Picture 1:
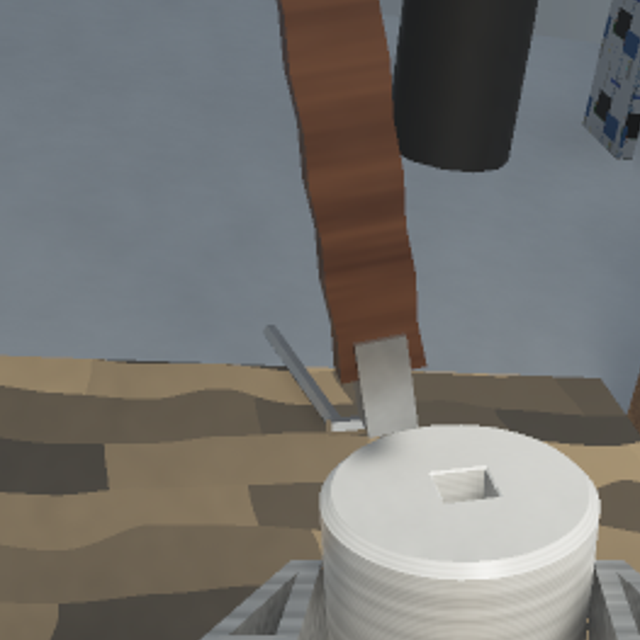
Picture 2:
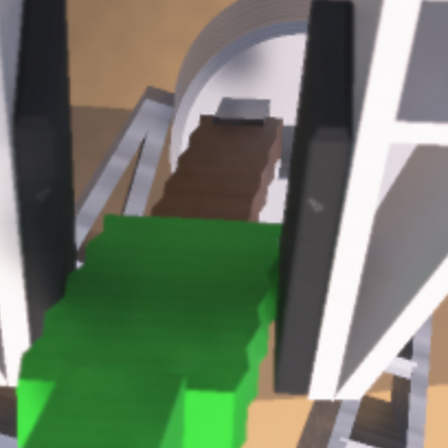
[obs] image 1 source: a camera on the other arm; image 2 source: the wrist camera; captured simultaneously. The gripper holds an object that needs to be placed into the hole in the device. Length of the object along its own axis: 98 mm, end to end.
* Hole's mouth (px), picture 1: (465, 484)
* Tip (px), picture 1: (388, 422)
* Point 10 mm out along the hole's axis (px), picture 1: (468, 370)
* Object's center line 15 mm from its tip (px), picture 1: (361, 238)
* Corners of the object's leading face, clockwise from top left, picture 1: (358, 417), (406, 407), (418, 428), (369, 439)
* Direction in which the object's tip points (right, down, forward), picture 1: [0.09, 0.82, 0.56]
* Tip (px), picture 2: (246, 122)
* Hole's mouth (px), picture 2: (307, 152)
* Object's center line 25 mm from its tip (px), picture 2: (214, 198)
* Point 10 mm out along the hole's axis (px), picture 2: (312, 186)
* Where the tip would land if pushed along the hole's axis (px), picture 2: (245, 108)
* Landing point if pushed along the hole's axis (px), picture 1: (388, 469)

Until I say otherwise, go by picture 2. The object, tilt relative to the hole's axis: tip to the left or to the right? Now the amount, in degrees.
6 deg right

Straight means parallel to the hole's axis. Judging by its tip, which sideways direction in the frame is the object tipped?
Right

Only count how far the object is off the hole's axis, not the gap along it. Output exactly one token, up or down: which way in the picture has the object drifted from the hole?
up

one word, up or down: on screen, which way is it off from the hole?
up

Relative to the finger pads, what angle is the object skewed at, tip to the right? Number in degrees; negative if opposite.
6

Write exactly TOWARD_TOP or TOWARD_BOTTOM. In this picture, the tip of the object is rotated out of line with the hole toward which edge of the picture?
TOWARD_BOTTOM

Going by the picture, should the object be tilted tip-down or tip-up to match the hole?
tip-up
